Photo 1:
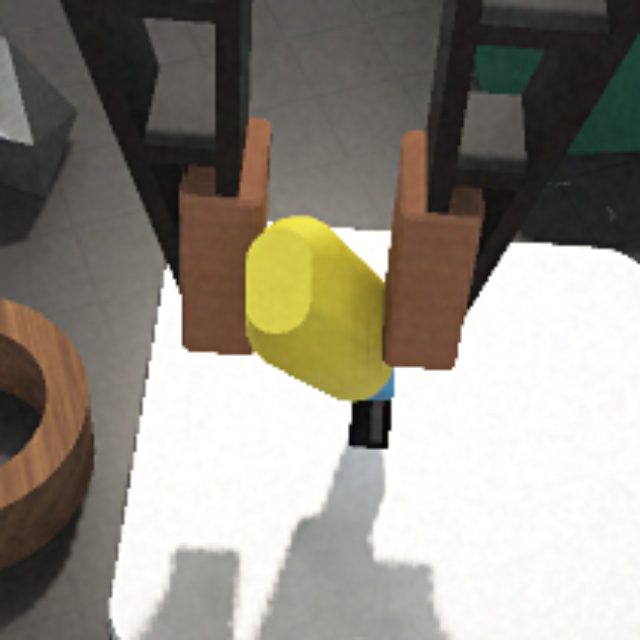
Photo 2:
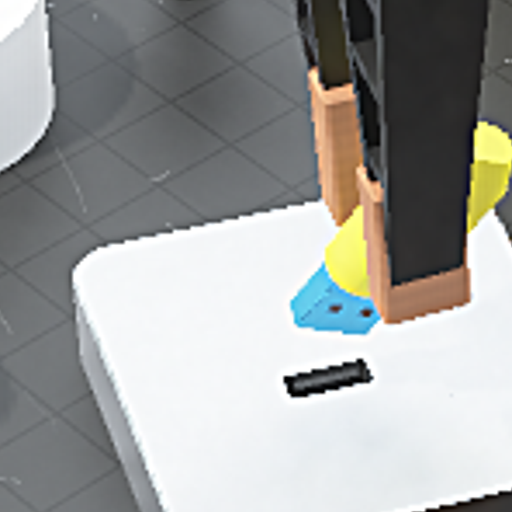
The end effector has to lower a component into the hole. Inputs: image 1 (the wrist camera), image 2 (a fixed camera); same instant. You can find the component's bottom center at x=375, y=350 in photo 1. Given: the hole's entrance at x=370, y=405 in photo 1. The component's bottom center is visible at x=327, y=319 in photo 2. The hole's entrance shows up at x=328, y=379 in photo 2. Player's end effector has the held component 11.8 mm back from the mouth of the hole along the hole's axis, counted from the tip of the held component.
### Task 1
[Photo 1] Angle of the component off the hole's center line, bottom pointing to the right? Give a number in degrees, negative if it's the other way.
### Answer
13
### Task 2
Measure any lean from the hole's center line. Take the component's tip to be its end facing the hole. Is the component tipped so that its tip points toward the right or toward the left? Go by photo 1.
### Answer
Its tip points toward the right.
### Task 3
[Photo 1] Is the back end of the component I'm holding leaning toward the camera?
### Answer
Yes.
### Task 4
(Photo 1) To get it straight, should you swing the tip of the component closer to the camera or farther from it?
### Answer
closer
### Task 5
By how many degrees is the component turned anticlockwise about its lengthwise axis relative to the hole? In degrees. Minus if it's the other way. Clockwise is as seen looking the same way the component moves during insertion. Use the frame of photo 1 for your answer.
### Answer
0
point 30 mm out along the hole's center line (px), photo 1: x=391, y=255
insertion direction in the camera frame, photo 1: [-0.07, 0.68, 0.73]
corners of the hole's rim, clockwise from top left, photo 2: x=280, y=376, x=364, y=357, x=375, y=381, x=291, y=400
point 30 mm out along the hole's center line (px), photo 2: x=323, y=220
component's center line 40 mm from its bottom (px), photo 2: x=472, y=153
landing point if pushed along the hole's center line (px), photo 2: x=328, y=380
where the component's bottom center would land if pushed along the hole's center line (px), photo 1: x=368, y=405
